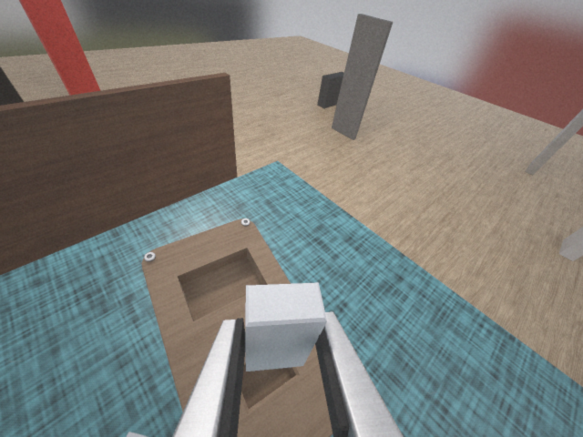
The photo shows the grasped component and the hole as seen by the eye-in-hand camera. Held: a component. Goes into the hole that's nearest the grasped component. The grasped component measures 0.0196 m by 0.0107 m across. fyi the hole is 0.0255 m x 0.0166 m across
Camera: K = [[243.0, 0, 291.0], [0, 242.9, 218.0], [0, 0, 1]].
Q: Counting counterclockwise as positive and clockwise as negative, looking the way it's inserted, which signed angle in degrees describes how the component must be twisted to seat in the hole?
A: 26°
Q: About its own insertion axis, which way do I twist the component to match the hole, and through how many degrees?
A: Counterclockwise, through 26 degrees.
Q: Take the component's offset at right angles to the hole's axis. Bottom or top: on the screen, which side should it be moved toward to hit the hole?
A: bottom
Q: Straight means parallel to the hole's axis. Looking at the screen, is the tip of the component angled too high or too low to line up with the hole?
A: Too low
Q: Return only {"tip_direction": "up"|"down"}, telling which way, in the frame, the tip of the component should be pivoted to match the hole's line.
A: {"tip_direction": "up"}
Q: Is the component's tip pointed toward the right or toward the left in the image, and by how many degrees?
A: Toward the right, 2°
